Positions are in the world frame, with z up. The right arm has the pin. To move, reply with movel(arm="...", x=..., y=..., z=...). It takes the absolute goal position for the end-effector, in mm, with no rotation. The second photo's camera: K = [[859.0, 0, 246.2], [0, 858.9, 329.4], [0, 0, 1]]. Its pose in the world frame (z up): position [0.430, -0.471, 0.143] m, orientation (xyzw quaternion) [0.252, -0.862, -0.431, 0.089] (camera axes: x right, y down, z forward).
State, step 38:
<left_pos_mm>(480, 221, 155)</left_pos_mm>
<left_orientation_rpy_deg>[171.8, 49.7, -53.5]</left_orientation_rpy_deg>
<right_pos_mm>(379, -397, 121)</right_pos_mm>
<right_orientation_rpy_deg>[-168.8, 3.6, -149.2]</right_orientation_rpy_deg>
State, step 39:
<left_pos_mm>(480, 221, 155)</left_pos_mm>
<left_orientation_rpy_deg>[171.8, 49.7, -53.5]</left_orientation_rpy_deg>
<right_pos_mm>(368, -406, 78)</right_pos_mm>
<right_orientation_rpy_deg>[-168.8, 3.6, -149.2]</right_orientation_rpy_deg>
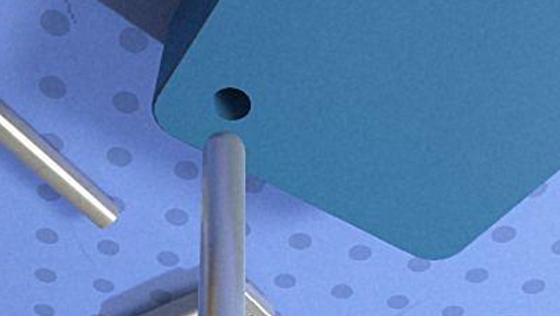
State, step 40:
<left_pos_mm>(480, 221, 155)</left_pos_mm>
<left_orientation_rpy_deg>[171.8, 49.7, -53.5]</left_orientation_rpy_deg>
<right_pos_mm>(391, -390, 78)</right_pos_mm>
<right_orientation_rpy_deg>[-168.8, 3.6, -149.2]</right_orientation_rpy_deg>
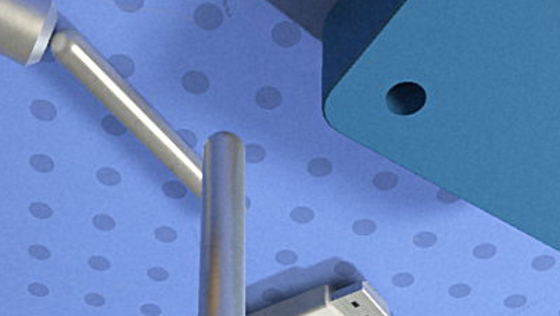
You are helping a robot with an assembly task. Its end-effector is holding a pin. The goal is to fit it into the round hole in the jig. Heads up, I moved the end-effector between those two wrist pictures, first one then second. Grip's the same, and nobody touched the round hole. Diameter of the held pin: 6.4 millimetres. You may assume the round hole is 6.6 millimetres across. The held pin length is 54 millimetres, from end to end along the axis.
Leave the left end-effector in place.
movel(arm="left", x=480, y=221, z=155)

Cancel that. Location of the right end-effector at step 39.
(368, -406, 78)
